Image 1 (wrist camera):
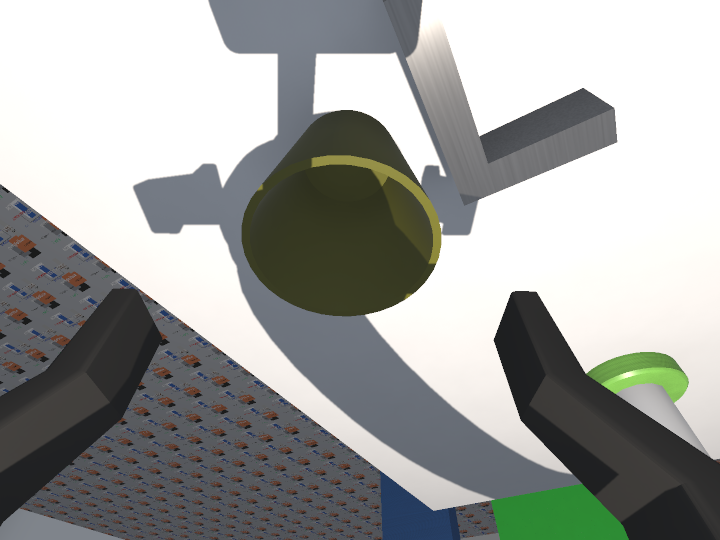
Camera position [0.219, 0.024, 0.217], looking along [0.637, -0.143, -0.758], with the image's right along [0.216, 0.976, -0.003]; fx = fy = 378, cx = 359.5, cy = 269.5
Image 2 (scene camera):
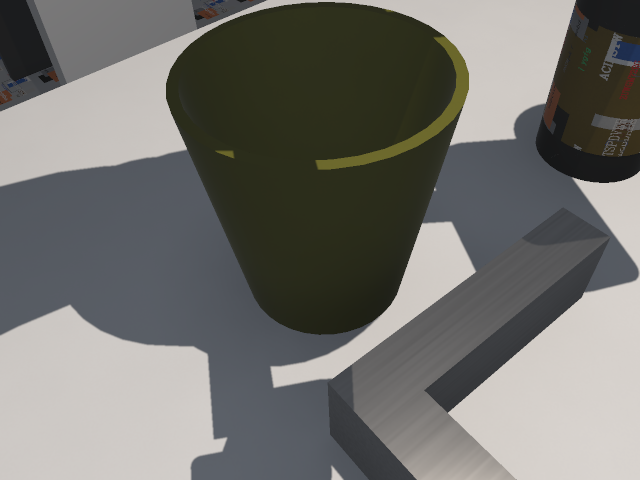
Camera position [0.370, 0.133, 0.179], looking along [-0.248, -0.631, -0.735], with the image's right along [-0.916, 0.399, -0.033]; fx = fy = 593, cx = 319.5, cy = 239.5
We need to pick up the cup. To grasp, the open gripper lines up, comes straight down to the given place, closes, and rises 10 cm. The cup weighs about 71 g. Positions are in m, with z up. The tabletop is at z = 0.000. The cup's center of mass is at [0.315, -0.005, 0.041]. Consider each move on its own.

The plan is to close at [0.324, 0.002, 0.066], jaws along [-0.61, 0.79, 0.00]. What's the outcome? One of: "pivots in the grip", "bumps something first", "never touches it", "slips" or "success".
success

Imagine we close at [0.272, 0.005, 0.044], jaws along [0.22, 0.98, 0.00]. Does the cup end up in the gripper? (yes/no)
no
